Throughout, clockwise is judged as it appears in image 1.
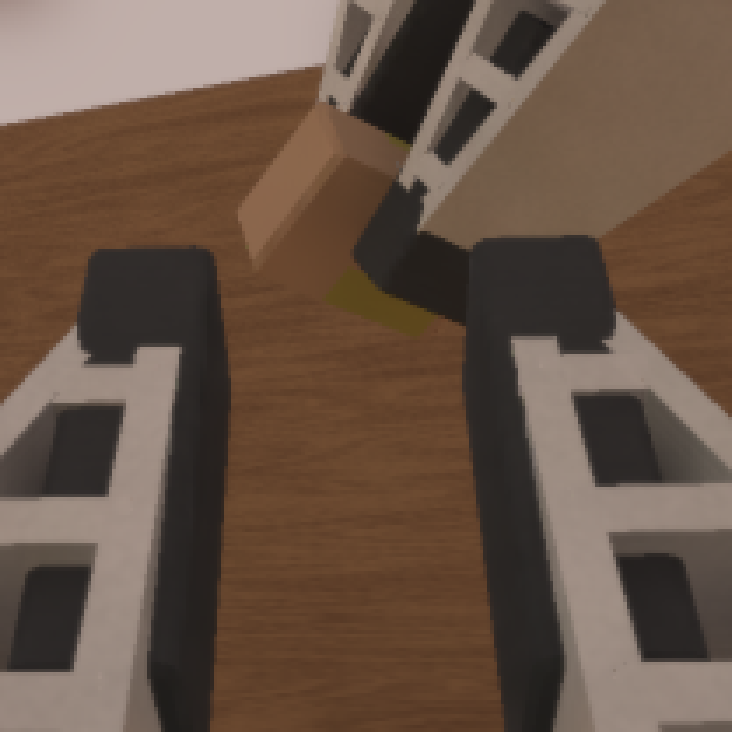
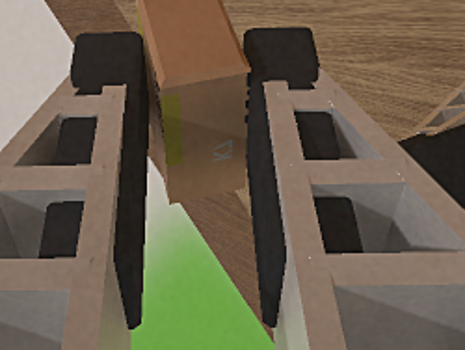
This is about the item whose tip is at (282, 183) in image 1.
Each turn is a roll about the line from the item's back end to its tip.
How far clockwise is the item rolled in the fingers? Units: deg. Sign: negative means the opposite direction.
12
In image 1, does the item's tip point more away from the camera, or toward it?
toward
